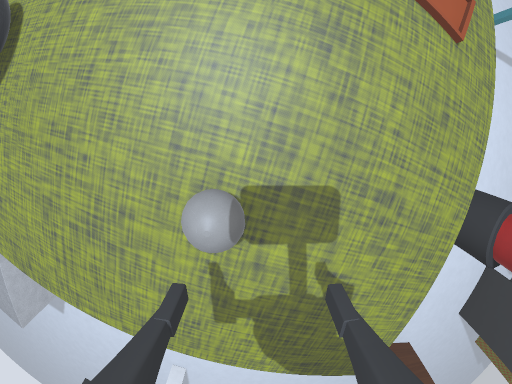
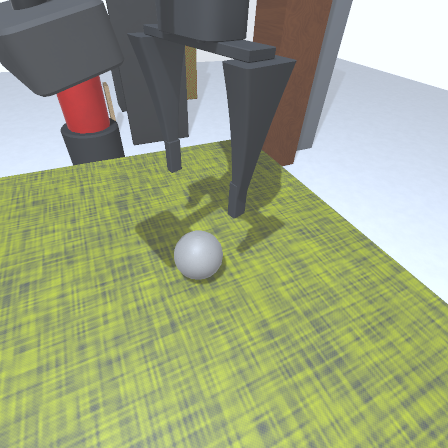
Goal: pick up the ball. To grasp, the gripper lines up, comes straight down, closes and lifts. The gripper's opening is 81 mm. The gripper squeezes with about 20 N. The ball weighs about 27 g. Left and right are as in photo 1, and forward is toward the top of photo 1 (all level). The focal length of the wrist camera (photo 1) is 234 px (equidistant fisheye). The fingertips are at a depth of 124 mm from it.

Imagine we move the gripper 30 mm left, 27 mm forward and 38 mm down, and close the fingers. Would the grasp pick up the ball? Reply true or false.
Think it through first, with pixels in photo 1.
Open fingertips: (157, 225) and (271, 227)
Their height above the table: 27 mm
Way in: clear.
The fingers overlap it by 18 mm from their tips.
Width at the pads: 42 mm
Once gripped, the pads press on it about 10° from head-on.
Weight: about 27 g
Center of mass: (213, 221), 3 mm horizontally from the middle of where it's gripped
The pads can hold that.
Answer: true

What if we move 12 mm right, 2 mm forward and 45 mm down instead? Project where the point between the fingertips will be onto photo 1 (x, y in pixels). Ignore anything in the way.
(273, 255)

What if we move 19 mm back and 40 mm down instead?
(256, 281)

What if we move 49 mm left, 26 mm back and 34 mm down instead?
(193, 291)

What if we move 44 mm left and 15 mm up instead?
(174, 307)

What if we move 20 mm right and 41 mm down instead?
(284, 259)

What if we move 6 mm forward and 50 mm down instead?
(257, 246)

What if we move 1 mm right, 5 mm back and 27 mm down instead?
(258, 276)

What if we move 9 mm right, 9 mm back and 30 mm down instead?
(269, 278)
